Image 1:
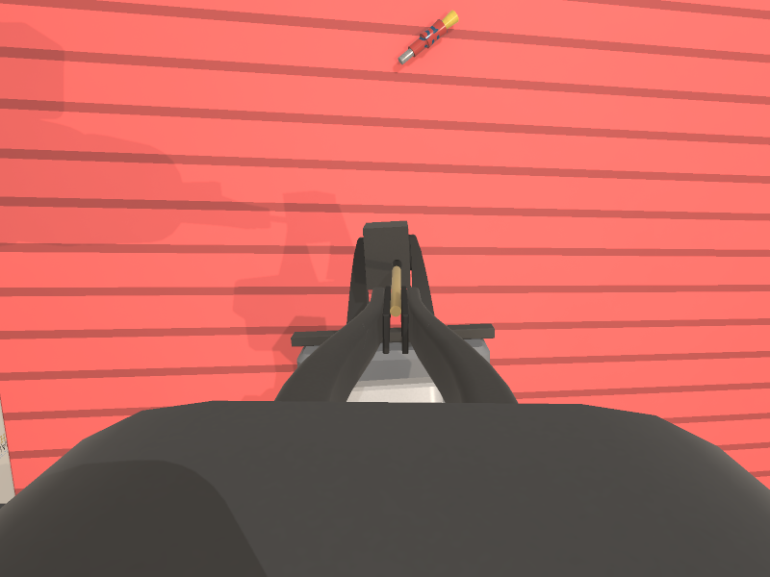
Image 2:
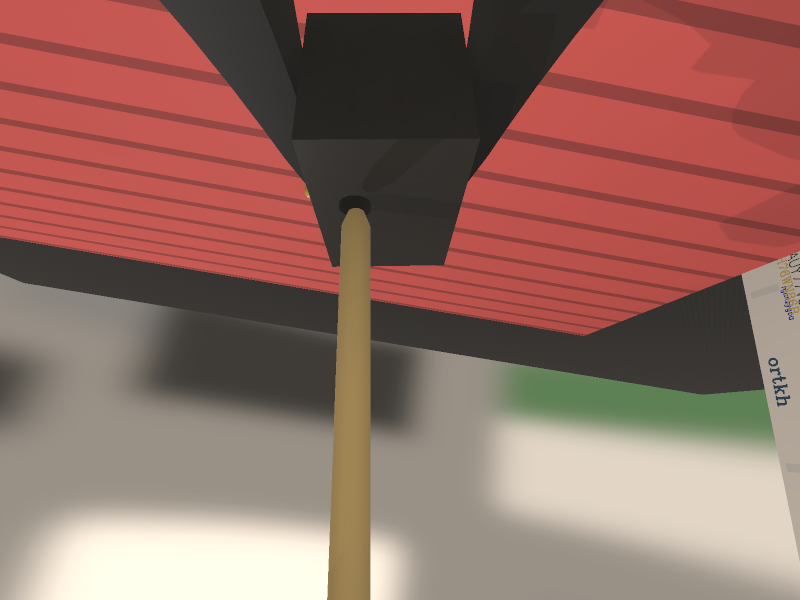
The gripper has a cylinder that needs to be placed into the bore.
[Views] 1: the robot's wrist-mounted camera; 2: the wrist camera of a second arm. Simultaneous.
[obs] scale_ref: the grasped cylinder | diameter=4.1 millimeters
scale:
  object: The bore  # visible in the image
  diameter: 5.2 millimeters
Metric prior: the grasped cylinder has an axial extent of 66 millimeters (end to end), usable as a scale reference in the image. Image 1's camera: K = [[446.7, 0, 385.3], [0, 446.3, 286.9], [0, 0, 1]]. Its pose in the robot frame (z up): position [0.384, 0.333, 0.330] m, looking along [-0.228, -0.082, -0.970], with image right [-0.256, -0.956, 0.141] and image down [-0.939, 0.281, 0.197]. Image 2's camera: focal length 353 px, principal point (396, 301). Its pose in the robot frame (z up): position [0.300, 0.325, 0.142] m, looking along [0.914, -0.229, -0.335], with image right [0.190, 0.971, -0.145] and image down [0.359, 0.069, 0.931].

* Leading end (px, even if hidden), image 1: (396, 269)
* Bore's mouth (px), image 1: (397, 264)
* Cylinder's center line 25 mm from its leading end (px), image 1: (396, 281)
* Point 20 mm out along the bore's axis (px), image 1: (397, 273)
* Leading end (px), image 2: (356, 213)
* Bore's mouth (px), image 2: (355, 206)
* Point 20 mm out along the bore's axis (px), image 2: (352, 333)
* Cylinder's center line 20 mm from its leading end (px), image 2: (353, 348)
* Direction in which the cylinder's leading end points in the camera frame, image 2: [-0.03, -0.92, 0.39]
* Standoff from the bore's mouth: 2 mm
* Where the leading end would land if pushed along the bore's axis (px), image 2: (356, 199)
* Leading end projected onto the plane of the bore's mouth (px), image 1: (396, 267)
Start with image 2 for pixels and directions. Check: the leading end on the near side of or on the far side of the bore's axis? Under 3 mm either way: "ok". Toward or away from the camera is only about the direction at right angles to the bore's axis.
ok
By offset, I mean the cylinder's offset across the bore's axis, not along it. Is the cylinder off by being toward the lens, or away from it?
Toward the lens, 2 mm.
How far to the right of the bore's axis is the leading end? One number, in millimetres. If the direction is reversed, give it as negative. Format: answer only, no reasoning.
0
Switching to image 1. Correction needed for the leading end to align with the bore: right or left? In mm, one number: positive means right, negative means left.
0
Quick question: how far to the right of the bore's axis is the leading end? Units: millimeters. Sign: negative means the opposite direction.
0
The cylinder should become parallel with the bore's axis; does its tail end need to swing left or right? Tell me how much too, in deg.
0 degrees
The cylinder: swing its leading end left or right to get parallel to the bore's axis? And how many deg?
0 degrees
